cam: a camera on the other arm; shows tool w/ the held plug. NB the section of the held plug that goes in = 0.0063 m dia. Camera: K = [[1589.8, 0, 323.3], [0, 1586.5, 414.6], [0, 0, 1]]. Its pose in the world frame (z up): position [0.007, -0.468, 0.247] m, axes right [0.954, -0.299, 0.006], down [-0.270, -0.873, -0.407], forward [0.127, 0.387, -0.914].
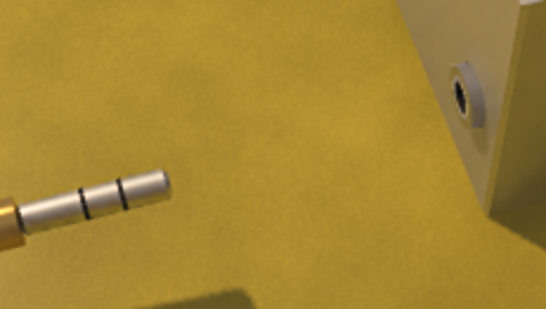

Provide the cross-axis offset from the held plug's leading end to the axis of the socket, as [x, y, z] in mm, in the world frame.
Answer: [0.0, 2.0, 0.1]

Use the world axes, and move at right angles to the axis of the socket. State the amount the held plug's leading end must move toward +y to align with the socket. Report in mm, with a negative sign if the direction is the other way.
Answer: 2.0

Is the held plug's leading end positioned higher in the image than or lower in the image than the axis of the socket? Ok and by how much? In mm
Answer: lower, 1.8 mm

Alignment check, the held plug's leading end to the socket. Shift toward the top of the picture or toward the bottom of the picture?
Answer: up

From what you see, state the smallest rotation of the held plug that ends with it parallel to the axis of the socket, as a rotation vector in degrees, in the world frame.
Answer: [0, 3, 2]

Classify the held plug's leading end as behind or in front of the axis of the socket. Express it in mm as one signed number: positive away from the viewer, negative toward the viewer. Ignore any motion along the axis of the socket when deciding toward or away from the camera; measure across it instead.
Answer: -1.0

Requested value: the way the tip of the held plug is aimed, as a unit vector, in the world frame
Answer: [1.00, -0.04, 0.05]

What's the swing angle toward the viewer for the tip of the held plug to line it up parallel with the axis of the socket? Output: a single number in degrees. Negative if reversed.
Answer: -3

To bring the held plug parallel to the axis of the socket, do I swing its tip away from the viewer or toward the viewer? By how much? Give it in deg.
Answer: away, 3°
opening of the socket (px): (460, 97)
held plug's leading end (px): (170, 182)
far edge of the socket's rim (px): (456, 98)
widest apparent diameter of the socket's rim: 33 px
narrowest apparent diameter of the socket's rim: 9 px
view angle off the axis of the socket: 75°
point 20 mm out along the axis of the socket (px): (365, 122)
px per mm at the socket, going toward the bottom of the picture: 5.1
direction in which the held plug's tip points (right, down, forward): [0.96, -0.26, 0.07]
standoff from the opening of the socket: 60.5 mm
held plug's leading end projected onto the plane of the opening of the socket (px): (463, 106)
